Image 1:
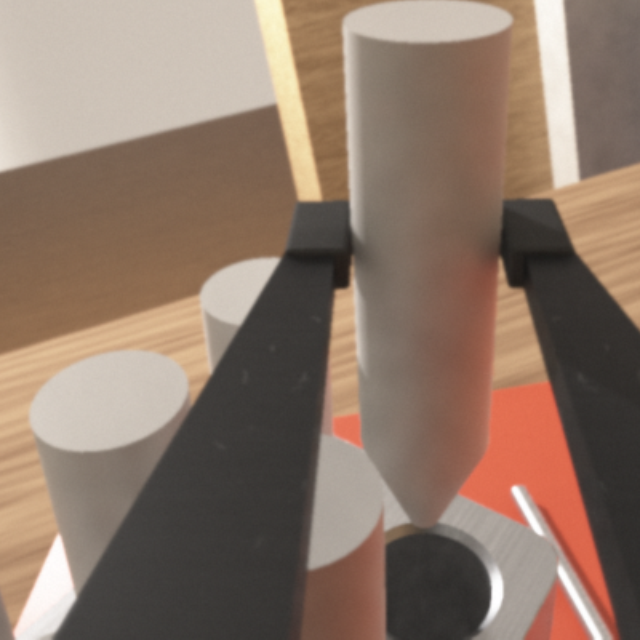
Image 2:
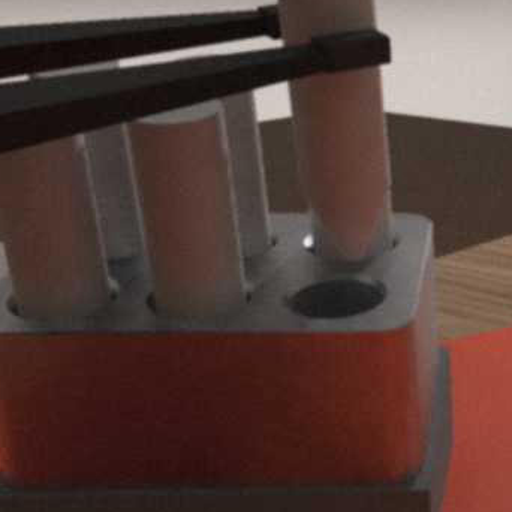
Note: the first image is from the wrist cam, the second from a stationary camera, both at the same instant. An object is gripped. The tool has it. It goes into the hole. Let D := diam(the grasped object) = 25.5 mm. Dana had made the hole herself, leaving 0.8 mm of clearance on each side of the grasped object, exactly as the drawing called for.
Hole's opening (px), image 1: (427, 580)
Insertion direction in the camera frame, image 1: [0.02, 0.90, 0.44]
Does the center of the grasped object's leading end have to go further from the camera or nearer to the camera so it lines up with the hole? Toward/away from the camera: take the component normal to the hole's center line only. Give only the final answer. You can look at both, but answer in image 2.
Nearer
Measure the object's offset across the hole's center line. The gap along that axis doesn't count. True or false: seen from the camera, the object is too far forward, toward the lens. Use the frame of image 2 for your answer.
False
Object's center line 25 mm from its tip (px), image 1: (424, 424)
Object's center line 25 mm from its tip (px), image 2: (345, 177)
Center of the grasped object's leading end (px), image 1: (424, 515)
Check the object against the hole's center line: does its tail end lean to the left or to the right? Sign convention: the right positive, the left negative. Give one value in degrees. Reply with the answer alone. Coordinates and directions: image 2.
-1
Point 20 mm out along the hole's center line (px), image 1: (428, 509)
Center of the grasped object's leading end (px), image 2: (353, 255)
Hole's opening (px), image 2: (335, 294)
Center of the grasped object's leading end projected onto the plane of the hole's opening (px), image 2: (356, 288)
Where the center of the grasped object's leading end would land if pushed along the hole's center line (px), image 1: (423, 552)
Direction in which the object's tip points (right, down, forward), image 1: [0.03, 0.89, 0.45]
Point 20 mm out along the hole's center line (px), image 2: (329, 233)
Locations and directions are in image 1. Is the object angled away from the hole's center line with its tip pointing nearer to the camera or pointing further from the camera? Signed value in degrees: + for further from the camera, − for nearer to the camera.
1
